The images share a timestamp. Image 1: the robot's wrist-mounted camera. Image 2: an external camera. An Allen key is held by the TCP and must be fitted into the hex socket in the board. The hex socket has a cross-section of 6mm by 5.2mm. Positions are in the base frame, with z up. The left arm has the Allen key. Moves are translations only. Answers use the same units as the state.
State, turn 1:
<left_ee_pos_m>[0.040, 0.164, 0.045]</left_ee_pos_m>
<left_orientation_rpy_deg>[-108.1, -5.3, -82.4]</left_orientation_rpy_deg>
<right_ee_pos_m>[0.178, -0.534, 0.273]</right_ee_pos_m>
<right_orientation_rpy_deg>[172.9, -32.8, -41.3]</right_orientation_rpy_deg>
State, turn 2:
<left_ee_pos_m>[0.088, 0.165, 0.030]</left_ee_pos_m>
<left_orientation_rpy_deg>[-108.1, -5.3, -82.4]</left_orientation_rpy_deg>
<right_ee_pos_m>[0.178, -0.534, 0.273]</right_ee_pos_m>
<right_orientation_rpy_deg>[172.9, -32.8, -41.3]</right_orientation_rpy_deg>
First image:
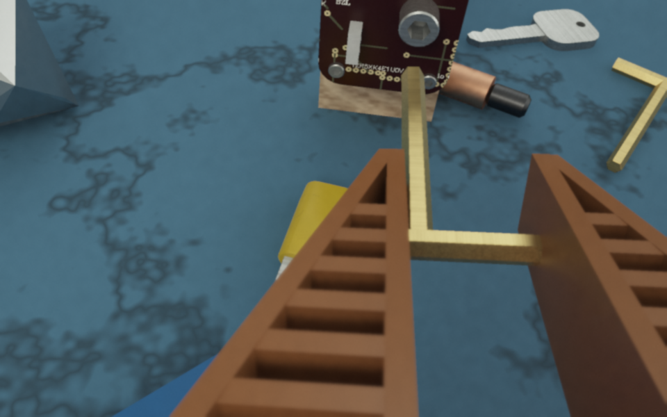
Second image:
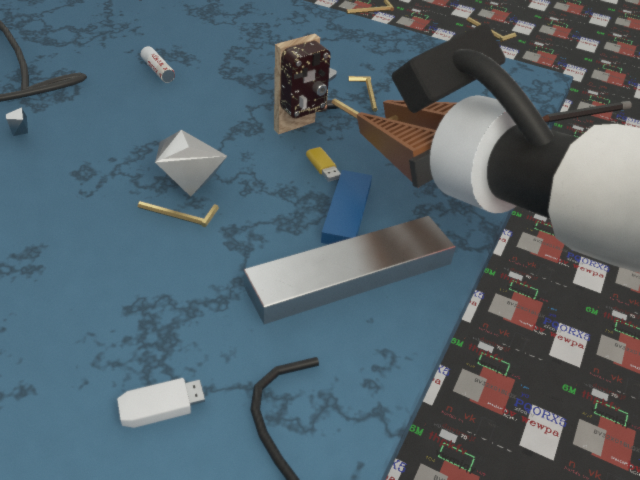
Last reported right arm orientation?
[172.9, -32.8, -41.3]
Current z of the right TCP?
0.273 m
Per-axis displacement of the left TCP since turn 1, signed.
[0.048, 0.001, -0.015]
